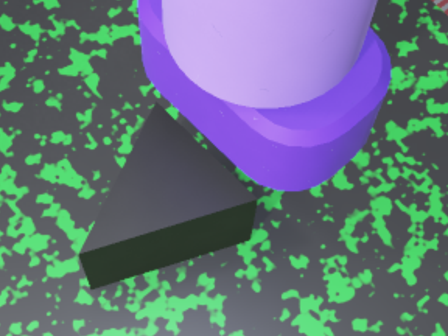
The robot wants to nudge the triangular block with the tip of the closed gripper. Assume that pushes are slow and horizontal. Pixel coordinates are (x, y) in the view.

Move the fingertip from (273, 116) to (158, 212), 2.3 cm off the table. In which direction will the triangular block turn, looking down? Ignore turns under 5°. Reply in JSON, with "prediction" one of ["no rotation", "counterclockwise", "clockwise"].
{"prediction": "no rotation"}
